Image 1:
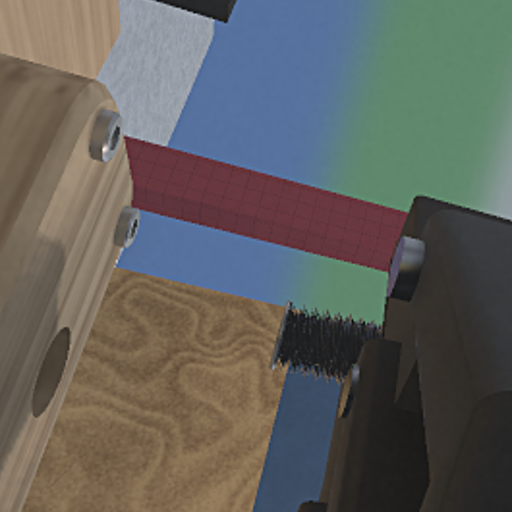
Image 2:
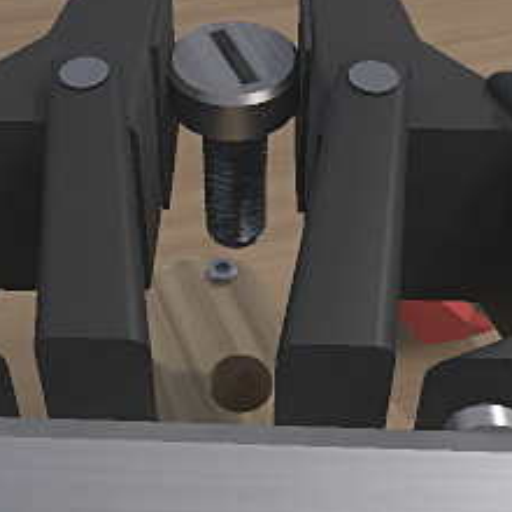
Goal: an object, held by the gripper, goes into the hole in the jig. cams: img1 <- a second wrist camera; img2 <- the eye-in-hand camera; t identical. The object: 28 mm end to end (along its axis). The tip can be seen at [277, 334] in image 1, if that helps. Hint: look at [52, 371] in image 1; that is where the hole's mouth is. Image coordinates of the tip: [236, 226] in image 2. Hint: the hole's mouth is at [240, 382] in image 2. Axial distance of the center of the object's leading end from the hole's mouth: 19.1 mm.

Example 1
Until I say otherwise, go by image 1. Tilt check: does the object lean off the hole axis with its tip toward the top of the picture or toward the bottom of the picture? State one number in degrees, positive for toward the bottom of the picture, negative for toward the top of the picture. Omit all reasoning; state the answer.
0
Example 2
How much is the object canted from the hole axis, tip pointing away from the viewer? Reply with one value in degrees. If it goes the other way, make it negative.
0
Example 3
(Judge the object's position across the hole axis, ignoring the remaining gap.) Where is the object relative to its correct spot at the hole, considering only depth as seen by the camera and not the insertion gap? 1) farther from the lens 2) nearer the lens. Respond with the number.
1
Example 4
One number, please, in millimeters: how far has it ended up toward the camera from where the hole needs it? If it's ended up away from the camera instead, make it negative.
-5.4 mm
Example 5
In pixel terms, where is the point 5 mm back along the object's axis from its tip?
[322, 344]
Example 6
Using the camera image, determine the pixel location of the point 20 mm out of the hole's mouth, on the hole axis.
[265, 414]
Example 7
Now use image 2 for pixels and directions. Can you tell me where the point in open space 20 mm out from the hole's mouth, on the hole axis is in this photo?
[240, 283]
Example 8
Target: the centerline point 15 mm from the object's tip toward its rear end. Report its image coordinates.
[234, 140]
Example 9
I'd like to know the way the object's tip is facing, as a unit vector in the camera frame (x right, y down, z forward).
[0.02, 0.81, 0.58]
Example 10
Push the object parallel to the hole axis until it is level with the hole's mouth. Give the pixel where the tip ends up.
[236, 320]
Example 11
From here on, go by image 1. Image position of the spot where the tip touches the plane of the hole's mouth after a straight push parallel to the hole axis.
[92, 292]
